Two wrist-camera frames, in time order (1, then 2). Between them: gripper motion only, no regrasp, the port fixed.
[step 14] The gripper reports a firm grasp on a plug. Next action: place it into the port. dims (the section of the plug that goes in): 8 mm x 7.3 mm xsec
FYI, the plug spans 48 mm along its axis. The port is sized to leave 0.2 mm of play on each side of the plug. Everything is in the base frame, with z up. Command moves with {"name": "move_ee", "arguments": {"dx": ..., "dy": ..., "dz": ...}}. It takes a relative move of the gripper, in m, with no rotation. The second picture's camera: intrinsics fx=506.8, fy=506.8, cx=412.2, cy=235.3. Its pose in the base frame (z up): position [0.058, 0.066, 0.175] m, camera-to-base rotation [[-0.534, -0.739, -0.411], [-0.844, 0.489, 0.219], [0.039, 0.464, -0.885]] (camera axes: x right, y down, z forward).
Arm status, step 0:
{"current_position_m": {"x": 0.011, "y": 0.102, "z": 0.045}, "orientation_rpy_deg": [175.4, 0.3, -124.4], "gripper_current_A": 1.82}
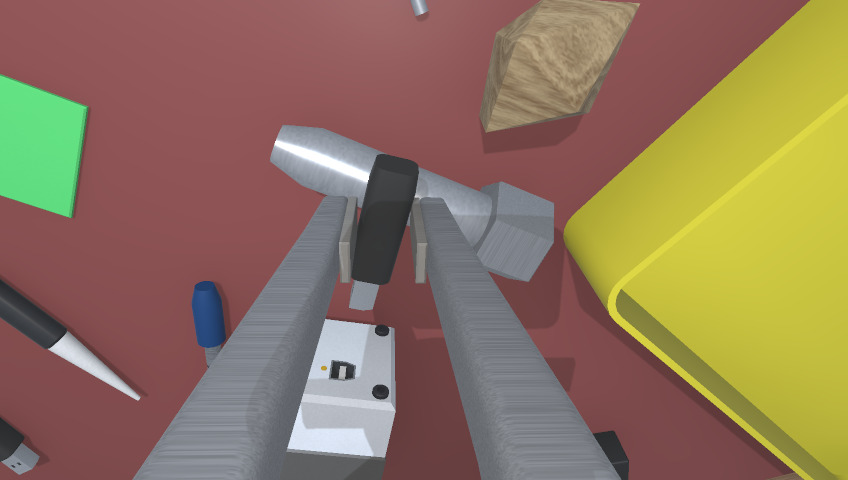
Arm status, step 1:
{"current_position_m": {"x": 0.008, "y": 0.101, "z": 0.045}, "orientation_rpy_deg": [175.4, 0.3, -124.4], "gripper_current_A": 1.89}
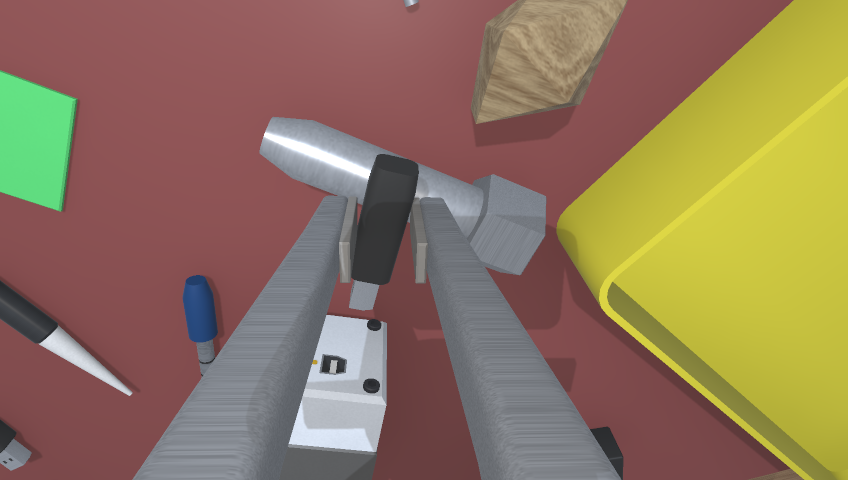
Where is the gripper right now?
{"x": 0.008, "y": 0.101, "z": 0.045}

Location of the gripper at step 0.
{"x": 0.011, "y": 0.102, "z": 0.045}

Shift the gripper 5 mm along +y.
{"name": "move_ee", "arguments": {"dx": 0.000, "dy": 0.005, "dz": 0.000}}
